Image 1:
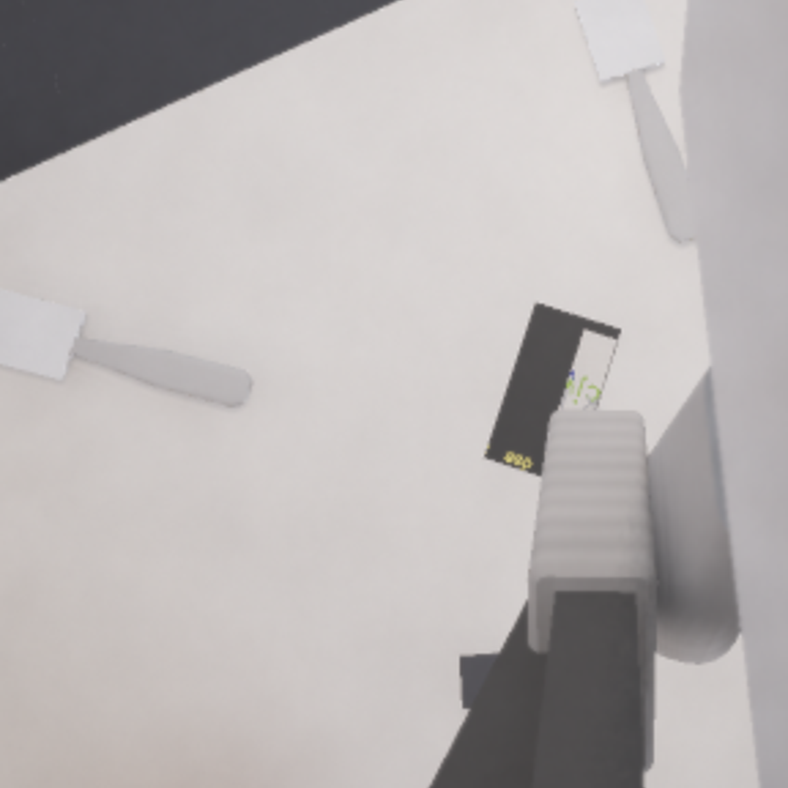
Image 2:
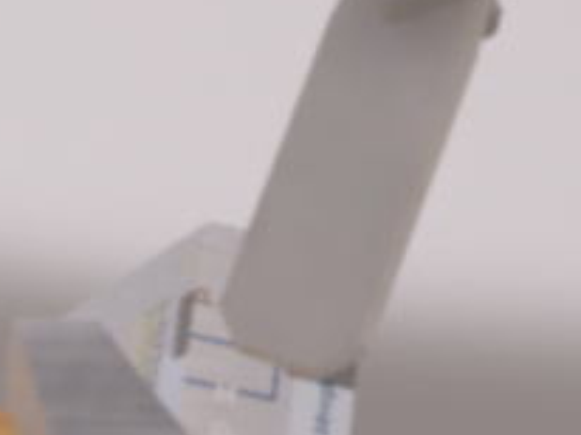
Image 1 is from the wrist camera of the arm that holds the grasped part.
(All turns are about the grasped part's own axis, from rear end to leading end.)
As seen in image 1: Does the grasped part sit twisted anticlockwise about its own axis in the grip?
Yes
